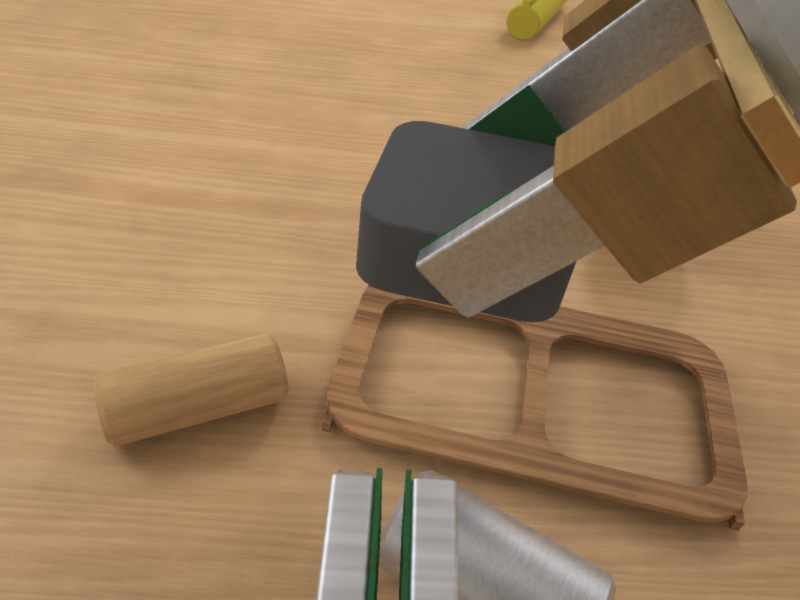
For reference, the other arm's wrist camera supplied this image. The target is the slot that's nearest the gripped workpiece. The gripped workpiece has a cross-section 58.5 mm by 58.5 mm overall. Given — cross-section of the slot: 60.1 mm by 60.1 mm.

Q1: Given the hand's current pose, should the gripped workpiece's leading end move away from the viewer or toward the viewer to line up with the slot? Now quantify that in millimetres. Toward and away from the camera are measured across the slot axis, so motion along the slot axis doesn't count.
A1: away, 8.6 mm
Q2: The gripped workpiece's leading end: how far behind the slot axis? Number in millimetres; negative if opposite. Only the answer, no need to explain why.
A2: -8.6
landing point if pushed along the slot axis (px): (436, 377)
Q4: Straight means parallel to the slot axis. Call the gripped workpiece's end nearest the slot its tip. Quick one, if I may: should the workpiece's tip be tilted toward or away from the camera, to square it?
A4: Away
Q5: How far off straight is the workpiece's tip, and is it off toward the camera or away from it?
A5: 2°, toward the camera
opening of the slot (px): (448, 362)
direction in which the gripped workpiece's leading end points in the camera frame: [-0.10, 0.73, 0.67]
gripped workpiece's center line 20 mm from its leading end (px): (477, 188)
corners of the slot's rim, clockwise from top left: (388, 293), (532, 325), (520, 446), (351, 406)
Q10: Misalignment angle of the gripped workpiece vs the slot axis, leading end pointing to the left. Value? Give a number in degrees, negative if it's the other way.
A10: 0
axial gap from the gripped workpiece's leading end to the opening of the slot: 63.8 mm
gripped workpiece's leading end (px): (465, 245)
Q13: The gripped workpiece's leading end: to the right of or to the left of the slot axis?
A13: left
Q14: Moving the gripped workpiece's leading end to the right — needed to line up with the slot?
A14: yes
